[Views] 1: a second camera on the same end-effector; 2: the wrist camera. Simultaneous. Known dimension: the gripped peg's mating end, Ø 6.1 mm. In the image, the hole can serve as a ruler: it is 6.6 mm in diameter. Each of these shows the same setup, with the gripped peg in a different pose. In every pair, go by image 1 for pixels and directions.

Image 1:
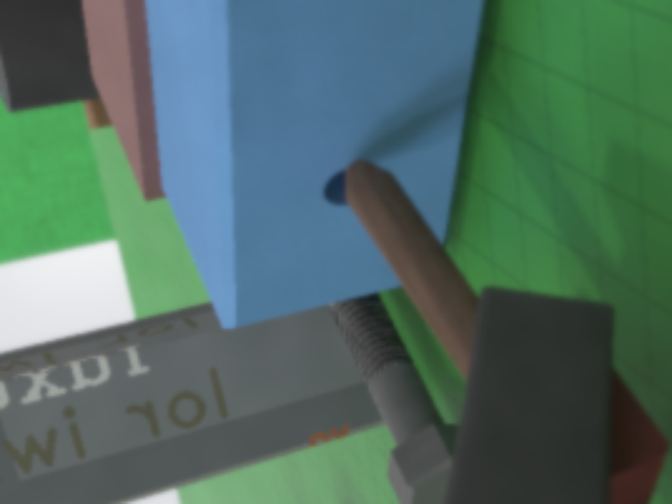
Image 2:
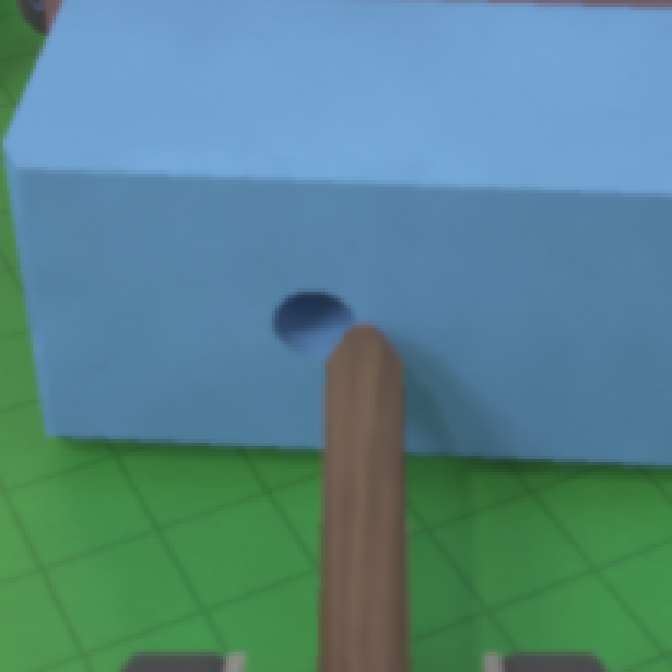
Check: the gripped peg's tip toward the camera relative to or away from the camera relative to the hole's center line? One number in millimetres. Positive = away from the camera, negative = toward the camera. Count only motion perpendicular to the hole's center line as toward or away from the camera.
-3.6
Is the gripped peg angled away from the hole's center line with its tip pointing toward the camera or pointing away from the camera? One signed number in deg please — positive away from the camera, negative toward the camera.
2
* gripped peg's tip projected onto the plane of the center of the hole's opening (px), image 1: [354, 162]

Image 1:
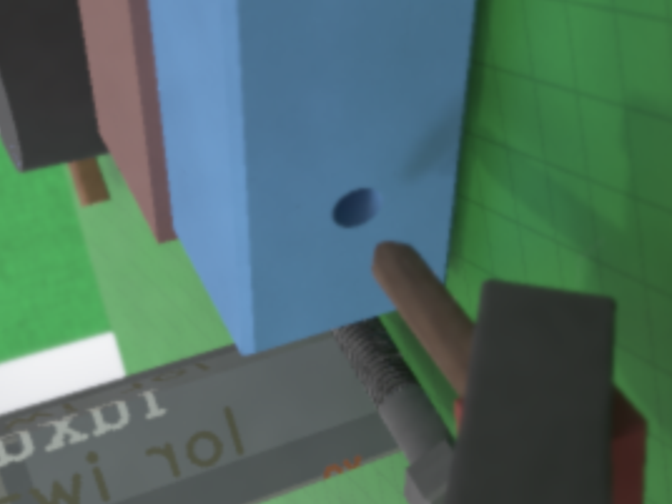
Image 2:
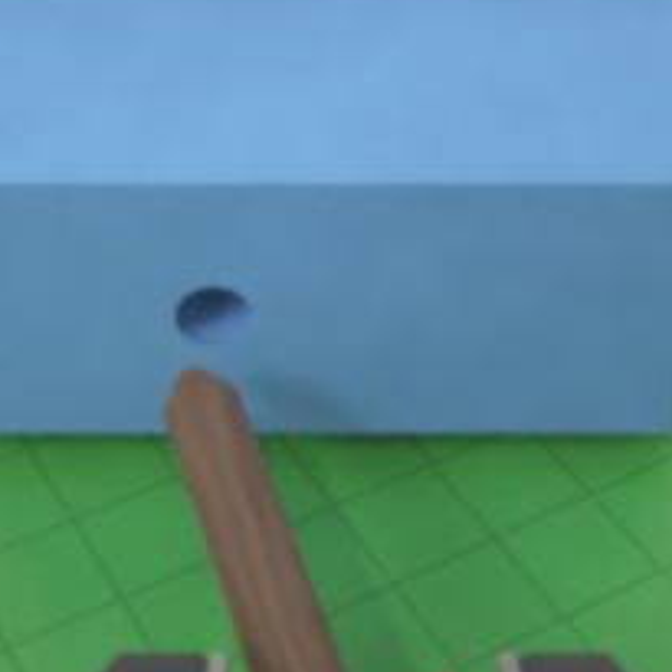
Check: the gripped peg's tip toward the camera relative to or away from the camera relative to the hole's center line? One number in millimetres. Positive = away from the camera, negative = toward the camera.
1.6
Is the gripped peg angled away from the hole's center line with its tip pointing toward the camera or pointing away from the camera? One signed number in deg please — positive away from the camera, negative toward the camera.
17
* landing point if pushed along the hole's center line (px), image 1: [362, 214]

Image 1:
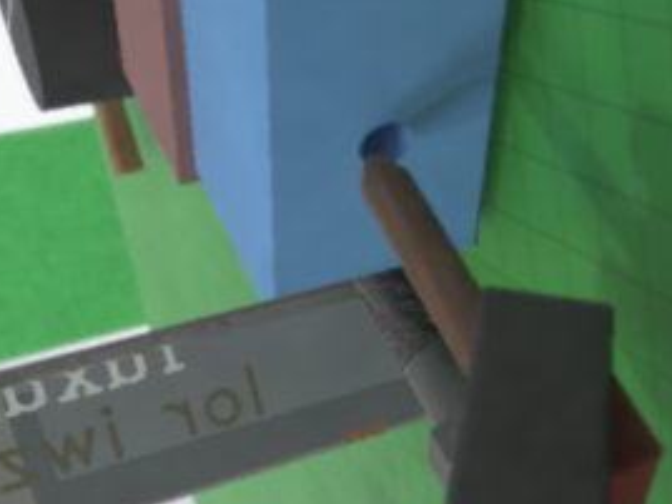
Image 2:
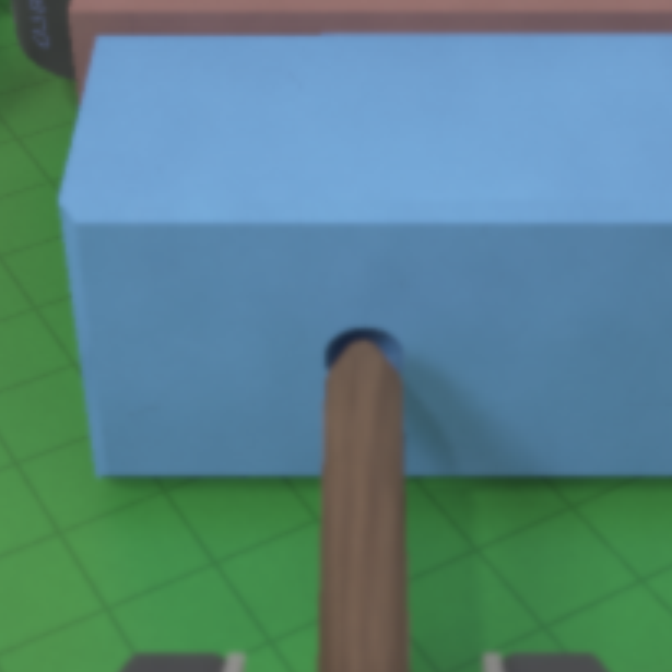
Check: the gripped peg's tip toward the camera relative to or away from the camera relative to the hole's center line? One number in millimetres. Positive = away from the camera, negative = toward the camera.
-0.9
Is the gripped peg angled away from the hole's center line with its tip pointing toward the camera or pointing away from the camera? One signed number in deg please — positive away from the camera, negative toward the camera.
0
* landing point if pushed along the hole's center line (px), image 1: [365, 149]

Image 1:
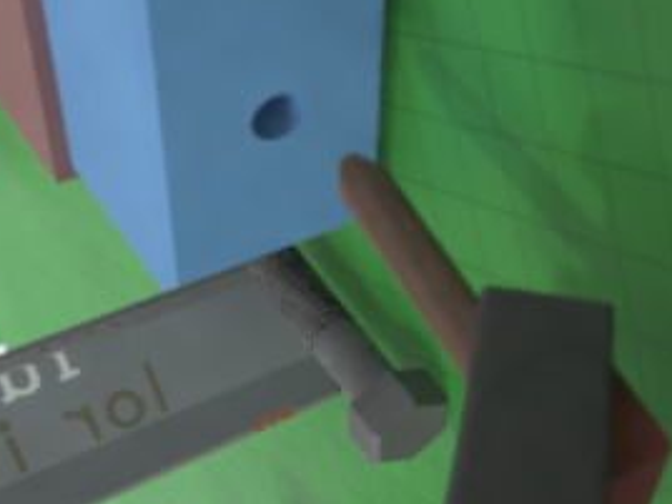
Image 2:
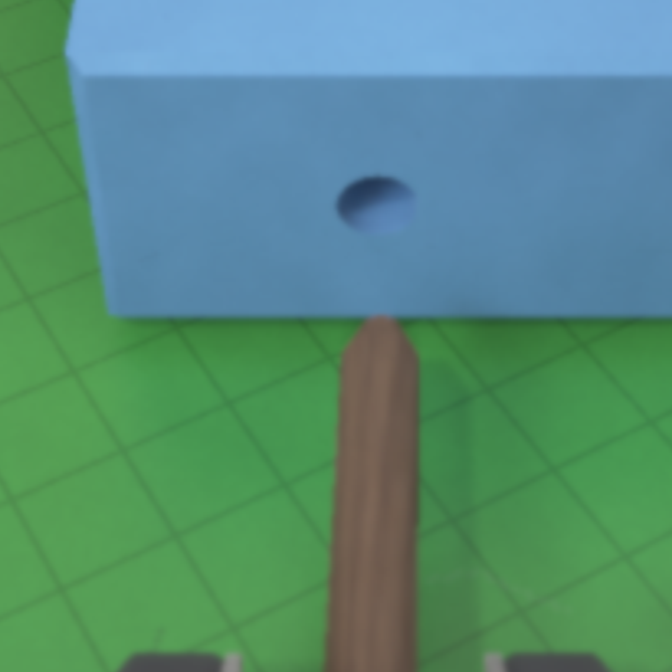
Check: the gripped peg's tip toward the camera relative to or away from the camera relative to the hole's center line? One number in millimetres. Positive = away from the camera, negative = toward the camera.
1.3
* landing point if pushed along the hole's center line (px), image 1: [302, 107]
